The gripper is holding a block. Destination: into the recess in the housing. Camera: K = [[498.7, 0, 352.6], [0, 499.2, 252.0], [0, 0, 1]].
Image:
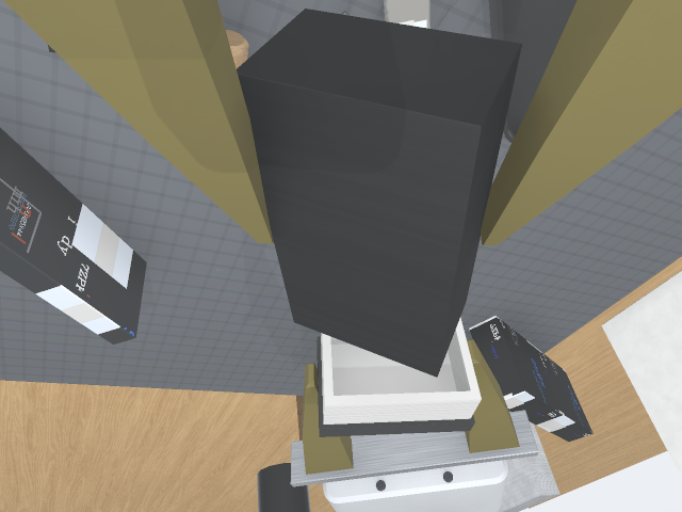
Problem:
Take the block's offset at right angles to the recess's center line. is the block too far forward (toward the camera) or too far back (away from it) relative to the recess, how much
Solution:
too far forward, 4 mm
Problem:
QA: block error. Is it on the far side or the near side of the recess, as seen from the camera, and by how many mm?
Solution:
Near side, 4 mm
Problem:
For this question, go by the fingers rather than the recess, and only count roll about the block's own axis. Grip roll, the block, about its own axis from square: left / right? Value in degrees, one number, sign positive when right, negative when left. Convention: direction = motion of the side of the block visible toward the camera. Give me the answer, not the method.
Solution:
-24
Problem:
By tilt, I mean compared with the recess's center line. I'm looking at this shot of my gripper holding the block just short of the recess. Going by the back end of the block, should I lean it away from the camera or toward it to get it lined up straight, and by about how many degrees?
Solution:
Away from the camera, 3°
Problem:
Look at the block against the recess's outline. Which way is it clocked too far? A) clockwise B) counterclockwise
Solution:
A
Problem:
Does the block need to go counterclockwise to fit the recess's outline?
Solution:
Yes
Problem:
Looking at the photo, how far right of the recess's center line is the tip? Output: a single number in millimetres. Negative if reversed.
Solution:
-9
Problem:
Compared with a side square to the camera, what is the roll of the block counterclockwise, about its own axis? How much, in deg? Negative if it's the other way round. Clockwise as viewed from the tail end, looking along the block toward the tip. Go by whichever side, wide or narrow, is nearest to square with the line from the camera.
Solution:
-23
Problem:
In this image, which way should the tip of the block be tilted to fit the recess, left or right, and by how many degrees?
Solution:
Left, 6 degrees
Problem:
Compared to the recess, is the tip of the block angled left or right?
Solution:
Right.
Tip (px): [380, 312]
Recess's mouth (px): [397, 355]
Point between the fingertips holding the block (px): [377, 229]
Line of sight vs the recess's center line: 32°
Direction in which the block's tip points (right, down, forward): [0.05, 0.65, 0.76]
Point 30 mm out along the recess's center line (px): [409, 307]
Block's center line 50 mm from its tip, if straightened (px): [402, 195]
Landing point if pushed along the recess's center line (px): [372, 358]
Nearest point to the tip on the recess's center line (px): [409, 309]
